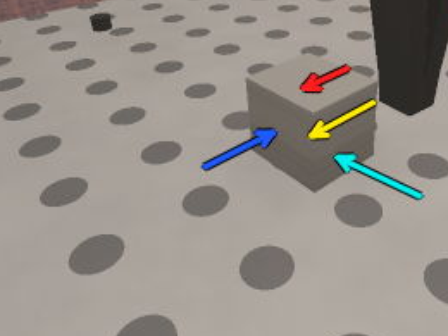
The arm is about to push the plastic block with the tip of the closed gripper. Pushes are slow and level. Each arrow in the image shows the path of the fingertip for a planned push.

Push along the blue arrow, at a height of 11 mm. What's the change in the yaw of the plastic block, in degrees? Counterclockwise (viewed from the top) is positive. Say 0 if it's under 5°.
-25
